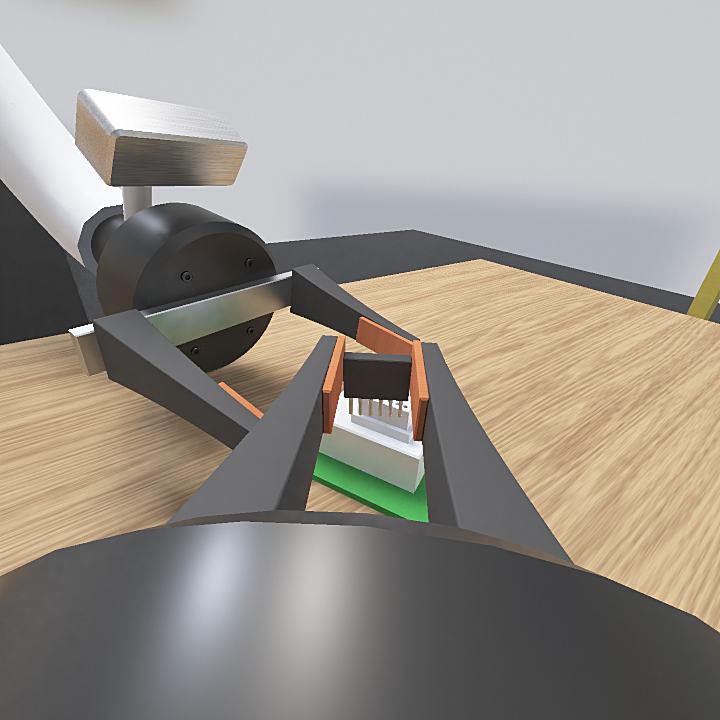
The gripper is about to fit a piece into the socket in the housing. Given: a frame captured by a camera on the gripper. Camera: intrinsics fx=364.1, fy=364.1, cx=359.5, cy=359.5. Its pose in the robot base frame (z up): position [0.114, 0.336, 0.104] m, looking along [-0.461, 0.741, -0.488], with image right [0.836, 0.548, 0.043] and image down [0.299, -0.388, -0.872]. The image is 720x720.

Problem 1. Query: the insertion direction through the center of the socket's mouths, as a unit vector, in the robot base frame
[0.00, 0.00, -1.00]
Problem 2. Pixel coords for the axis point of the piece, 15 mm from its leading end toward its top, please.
(376, 380)
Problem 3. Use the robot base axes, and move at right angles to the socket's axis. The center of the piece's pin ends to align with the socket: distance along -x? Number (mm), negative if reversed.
6
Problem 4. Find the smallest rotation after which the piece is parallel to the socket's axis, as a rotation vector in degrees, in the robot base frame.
[-4, 0, 0]
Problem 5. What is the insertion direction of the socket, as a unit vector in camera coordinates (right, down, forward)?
[-0.04, 0.87, 0.49]
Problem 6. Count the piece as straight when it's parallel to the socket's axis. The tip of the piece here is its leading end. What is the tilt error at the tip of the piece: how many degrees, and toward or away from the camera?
3° away from the camera
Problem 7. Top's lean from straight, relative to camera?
3° toward the camera.
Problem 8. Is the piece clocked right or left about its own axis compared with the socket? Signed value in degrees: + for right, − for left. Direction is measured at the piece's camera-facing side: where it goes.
24
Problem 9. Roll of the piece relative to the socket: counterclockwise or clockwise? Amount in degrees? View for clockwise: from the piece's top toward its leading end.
24 degrees counterclockwise
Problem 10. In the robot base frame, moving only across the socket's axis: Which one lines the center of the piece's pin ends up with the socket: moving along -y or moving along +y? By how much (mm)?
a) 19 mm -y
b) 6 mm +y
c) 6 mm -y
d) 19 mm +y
d
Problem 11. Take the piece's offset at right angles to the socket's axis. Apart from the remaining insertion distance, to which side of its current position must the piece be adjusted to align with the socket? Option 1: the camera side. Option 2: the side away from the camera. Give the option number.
2
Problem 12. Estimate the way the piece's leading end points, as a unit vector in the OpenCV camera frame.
[-0.01, 0.84, 0.54]
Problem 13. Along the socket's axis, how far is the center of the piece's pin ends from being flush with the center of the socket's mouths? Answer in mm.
6 mm
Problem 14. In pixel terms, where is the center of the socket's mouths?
(385, 399)
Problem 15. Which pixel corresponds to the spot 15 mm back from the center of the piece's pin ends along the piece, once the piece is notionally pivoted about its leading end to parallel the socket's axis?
(378, 379)
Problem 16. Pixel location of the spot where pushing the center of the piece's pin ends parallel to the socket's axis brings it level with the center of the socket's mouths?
(374, 428)
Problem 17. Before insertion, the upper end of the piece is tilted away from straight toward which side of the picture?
Left
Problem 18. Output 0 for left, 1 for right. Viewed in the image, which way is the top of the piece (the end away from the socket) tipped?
0
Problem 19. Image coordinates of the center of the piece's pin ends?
(375, 414)
